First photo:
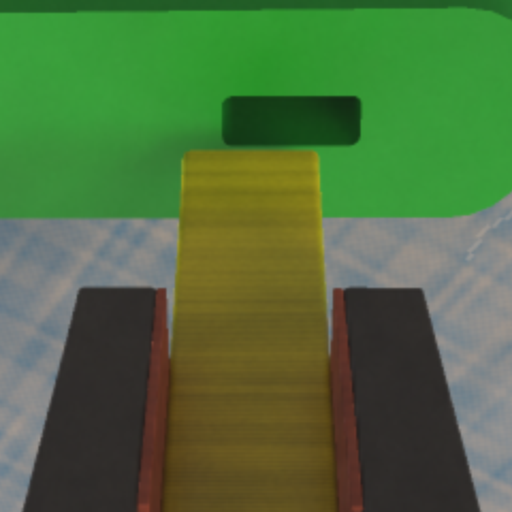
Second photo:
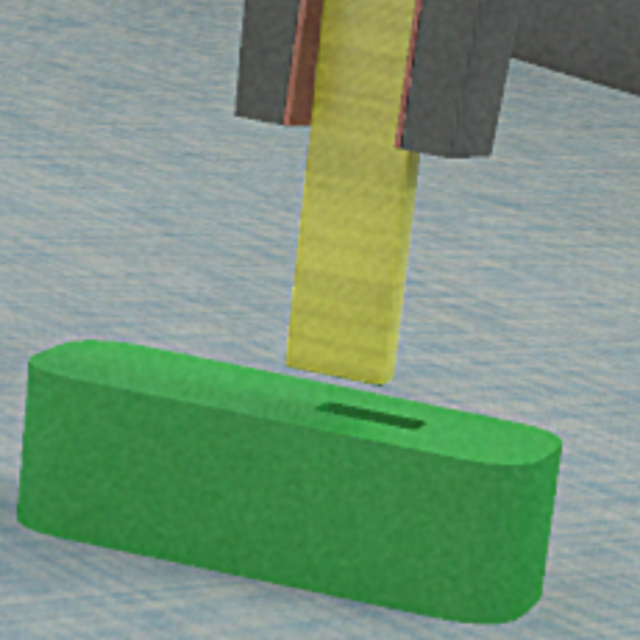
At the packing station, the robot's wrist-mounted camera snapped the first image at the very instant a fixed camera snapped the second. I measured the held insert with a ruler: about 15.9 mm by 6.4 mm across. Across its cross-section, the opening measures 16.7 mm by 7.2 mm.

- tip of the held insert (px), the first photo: [250, 171]
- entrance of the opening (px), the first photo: [291, 121]
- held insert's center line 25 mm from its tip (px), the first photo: [250, 304]
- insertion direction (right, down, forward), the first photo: [0.07, -0.61, 0.79]
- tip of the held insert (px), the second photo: [339, 373]
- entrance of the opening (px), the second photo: [371, 415]
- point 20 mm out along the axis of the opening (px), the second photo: [386, 288]
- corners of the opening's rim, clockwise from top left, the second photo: [312, 409], [327, 401], [429, 422], [415, 430]
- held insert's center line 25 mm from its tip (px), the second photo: [357, 211]
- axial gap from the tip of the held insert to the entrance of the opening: 6.2 mm
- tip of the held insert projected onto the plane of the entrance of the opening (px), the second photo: [334, 413]
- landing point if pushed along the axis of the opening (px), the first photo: [250, 142]
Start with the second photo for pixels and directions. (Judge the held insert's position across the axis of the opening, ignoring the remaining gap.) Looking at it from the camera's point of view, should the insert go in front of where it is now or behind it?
behind
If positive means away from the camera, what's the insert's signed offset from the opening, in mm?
-1.4 mm
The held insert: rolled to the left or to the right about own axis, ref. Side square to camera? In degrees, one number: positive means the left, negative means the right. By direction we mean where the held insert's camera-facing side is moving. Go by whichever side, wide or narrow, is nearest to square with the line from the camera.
18
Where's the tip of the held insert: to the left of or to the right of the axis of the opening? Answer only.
left
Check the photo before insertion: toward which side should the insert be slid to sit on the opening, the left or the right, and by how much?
The right, 5.6 mm
